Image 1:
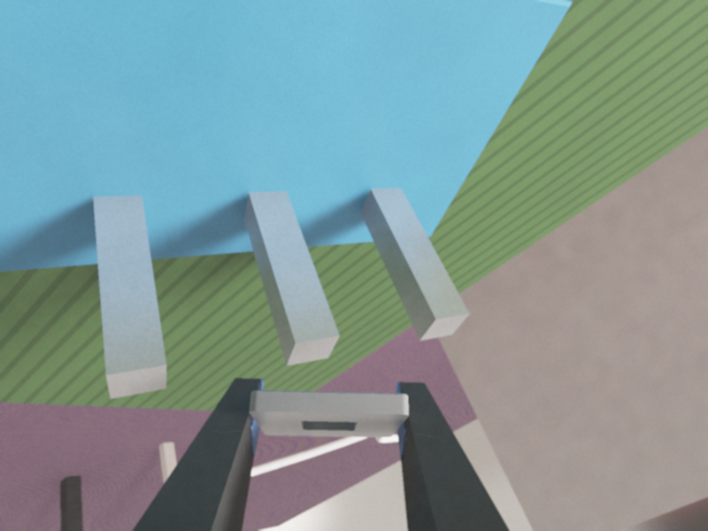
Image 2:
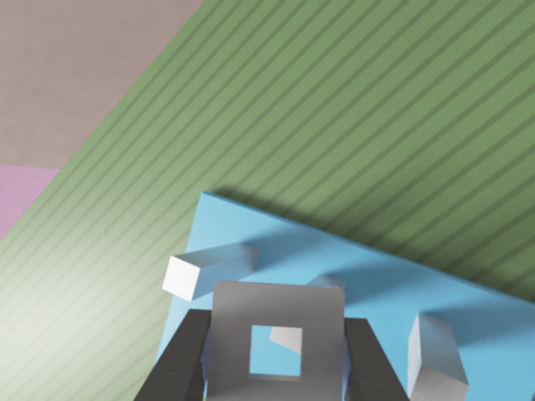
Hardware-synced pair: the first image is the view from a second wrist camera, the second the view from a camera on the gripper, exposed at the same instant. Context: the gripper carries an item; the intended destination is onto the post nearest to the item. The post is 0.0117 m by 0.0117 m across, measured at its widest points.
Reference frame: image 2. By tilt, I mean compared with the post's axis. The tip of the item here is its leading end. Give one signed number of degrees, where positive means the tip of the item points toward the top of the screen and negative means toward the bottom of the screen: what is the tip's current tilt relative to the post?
-6.8
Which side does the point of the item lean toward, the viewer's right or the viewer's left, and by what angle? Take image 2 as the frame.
The viewer's left, 19.9°
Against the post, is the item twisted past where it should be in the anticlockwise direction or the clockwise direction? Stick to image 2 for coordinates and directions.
anticlockwise
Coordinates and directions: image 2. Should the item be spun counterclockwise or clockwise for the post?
Clockwise
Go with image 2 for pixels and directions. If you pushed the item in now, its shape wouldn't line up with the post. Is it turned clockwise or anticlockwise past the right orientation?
It's turned anticlockwise past it.
